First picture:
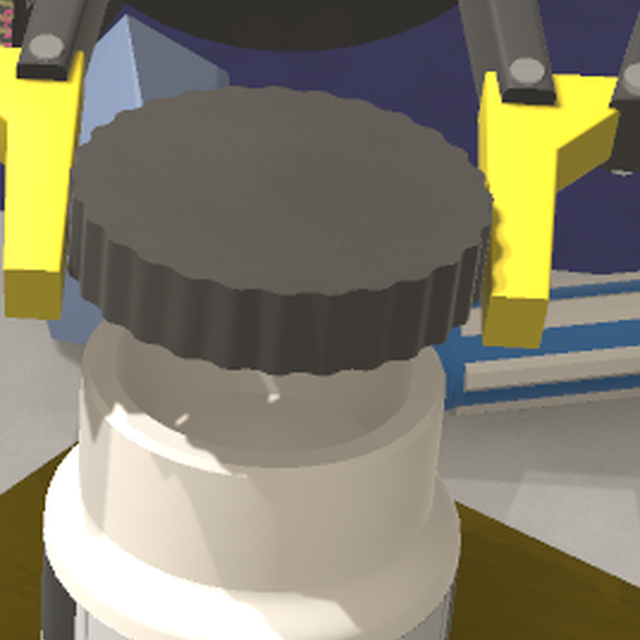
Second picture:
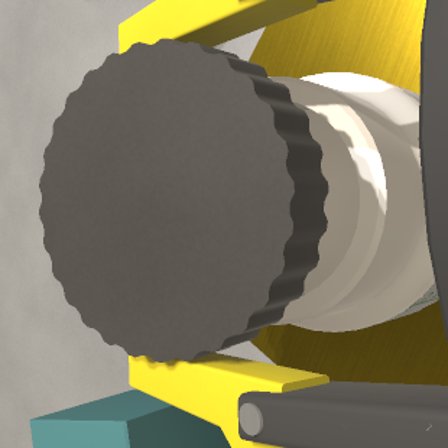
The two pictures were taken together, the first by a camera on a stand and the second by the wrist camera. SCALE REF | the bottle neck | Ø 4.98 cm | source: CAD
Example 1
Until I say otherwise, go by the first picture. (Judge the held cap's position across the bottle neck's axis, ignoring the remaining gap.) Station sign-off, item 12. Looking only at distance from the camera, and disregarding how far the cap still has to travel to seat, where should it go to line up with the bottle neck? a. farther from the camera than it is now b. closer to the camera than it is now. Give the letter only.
a
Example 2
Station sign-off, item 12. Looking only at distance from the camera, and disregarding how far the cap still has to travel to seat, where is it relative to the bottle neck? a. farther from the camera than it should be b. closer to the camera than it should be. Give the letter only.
b
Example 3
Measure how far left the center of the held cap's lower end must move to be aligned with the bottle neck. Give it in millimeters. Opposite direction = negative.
0
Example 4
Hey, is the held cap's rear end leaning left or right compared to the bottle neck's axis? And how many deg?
1° right
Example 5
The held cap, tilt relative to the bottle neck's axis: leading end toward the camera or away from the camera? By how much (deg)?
1° toward
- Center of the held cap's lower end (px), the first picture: (272, 261)
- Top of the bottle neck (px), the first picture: (263, 364)
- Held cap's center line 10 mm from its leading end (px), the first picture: (279, 195)
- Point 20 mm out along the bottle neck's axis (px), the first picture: (272, 240)
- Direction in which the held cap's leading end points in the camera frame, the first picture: [-0.03, 0.82, 0.57]
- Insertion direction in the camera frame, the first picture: [0.00, 0.81, 0.58]
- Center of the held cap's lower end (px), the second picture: (187, 201)
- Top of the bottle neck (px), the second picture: (261, 201)
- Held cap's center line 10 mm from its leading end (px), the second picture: (153, 202)
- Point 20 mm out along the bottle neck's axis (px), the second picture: (203, 200)
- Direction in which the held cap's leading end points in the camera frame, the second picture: [0.64, -0.05, 0.76]
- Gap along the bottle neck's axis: 19 mm
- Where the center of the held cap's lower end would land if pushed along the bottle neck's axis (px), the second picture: (243, 202)
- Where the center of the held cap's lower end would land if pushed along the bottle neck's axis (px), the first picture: (263, 381)
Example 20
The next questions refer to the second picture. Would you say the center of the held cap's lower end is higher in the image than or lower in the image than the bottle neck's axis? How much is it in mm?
0 mm
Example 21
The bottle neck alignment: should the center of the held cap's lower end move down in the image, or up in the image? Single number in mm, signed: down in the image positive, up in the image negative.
0
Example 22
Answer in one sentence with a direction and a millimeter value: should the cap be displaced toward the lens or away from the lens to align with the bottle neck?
It should be displaced 4 mm toward the lens.
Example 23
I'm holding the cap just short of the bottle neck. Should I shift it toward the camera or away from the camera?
I should shift it toward the camera.
